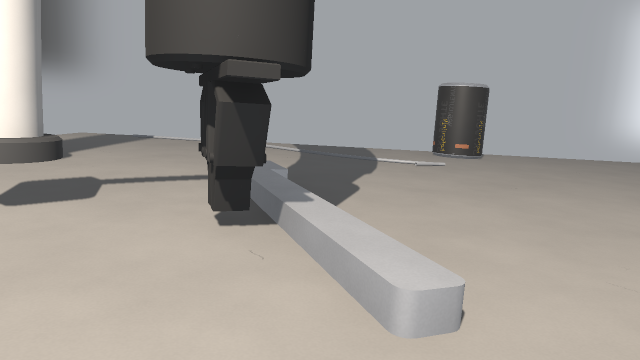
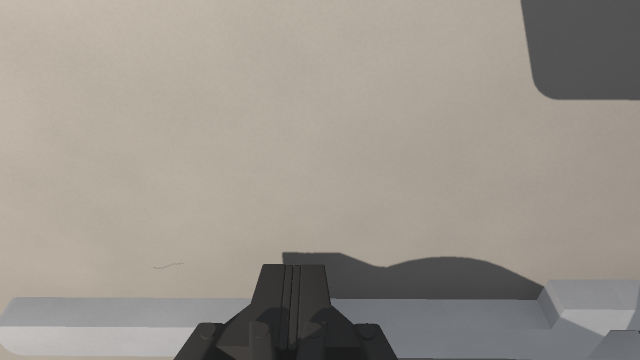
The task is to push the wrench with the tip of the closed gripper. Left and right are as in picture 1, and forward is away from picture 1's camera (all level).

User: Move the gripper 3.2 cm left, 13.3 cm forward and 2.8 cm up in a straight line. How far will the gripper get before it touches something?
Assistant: All the way
